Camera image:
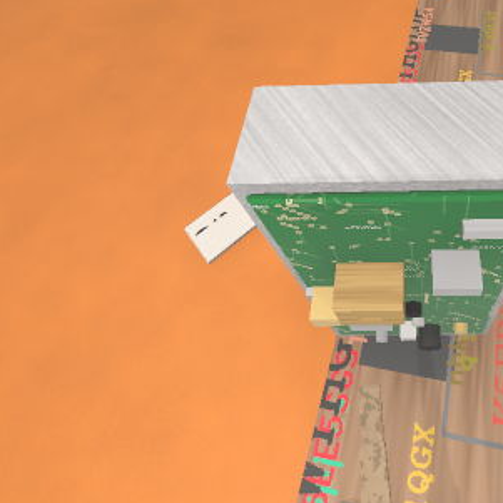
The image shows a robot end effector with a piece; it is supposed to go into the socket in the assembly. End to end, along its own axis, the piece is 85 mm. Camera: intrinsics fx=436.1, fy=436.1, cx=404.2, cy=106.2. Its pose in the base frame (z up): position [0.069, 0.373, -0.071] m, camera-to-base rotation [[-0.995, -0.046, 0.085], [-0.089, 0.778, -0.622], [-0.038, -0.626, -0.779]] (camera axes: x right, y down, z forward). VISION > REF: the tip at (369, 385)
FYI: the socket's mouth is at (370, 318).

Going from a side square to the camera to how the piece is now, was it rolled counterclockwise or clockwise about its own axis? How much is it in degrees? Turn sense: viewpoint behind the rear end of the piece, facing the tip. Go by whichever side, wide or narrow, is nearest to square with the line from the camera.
Unclear from this view: somewhere between 11 deg clockwise and 26 deg counterclockwise. A closer look or another angle would help.

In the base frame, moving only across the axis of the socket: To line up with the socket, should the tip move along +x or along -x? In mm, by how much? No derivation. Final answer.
+x, 1 mm

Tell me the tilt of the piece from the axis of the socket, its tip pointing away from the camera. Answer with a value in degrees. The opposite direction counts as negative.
1

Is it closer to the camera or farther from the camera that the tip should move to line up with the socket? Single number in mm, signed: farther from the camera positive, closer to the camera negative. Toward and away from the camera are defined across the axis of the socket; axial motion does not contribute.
5

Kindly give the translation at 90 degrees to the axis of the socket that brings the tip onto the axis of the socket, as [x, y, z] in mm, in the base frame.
[1.0, 0.1, -5.2]

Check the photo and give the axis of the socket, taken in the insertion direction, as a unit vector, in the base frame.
[0.09, -1.00, 0.00]

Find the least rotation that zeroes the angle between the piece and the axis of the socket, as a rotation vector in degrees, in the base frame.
[0, 0, -7]

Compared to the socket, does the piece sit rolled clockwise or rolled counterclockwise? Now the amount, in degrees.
Hard to tell from this view: probably between 19 deg clockwise and 18 deg counterclockwise. I'd look again from closer, or from another side.

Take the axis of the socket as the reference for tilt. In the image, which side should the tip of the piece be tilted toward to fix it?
Right
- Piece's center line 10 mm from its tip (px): (373, 452)
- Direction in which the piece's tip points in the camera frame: [-0.12, -0.77, 0.63]
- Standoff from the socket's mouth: 13 mm
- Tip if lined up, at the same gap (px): (367, 389)
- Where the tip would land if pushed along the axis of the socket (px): (372, 312)
